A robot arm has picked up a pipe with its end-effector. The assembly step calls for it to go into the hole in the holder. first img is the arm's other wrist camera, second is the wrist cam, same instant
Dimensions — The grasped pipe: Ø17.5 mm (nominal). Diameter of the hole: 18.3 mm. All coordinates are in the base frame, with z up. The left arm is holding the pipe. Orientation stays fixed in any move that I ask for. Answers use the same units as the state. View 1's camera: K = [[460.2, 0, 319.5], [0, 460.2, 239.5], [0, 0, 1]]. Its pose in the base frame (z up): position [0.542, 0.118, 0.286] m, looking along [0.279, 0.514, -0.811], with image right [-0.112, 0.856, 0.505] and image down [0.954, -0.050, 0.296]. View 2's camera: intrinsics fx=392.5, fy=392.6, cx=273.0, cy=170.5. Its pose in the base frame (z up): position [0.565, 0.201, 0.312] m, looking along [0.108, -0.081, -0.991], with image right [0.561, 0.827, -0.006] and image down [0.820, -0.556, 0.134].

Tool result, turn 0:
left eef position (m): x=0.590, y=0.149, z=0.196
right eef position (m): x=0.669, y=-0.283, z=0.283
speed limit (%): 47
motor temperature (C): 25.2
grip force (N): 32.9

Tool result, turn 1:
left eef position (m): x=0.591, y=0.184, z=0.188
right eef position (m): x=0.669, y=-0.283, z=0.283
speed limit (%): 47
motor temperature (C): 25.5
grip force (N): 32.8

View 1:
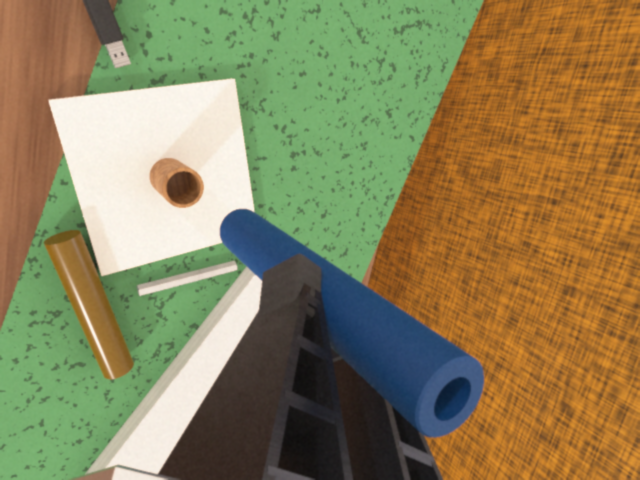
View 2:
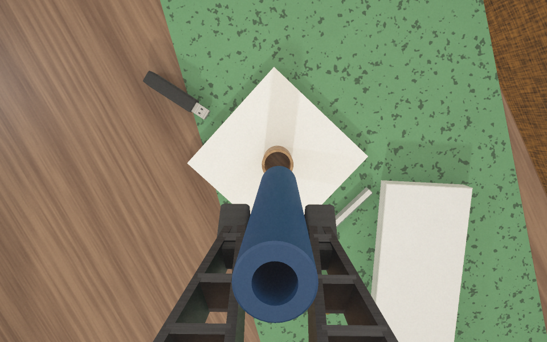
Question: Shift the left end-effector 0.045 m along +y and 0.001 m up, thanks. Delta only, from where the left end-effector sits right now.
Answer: x=0.000, y=0.045, z=0.001
